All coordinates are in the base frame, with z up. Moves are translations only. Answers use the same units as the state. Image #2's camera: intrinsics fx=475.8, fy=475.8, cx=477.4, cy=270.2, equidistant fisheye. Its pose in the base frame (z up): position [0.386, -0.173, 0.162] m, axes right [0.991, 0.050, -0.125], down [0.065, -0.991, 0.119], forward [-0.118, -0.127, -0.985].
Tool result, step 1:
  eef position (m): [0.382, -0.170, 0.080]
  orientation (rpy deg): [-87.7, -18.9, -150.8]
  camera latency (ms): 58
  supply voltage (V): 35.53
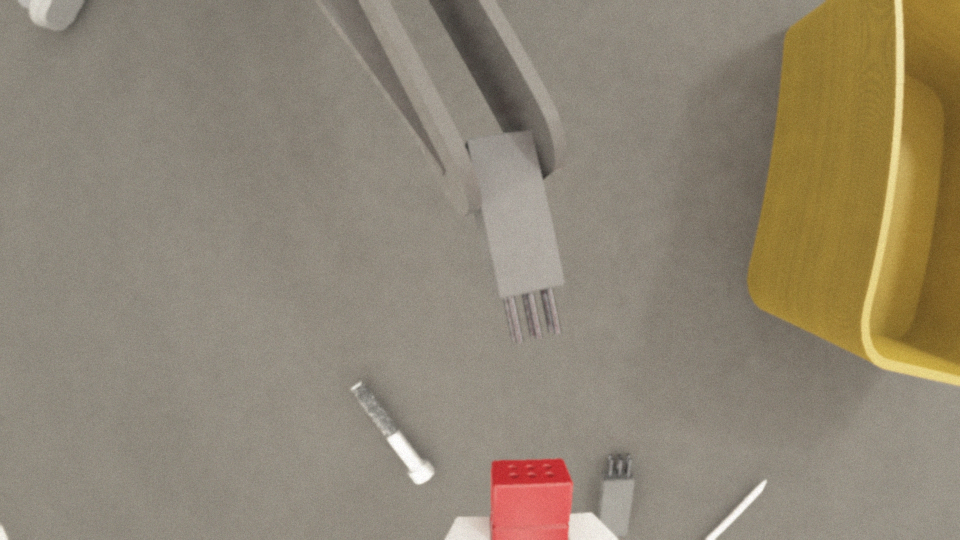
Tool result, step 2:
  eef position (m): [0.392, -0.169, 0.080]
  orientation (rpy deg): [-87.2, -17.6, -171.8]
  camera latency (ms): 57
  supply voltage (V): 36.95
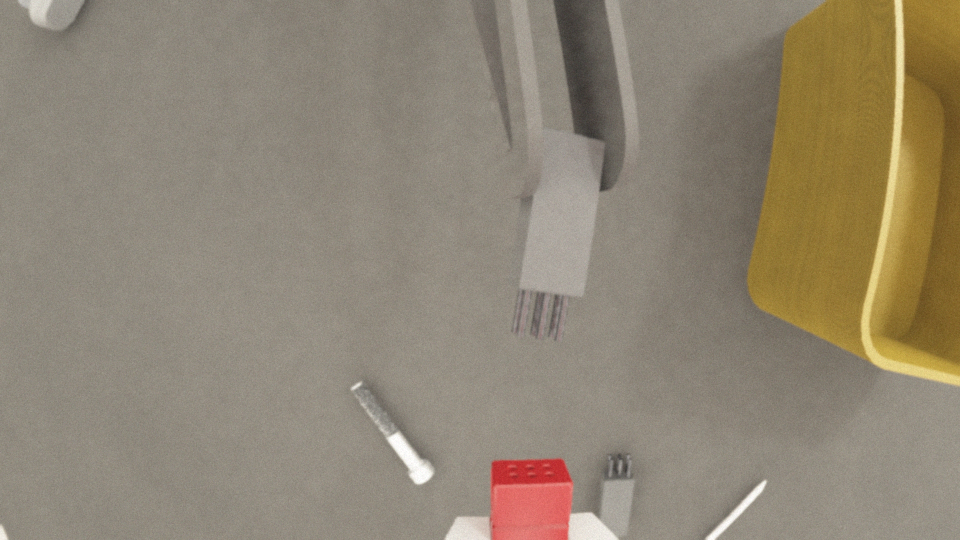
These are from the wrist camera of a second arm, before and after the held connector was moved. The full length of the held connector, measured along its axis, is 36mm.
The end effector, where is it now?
[0.392, -0.169, 0.080]

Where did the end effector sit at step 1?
[0.382, -0.170, 0.080]

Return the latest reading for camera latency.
57 ms
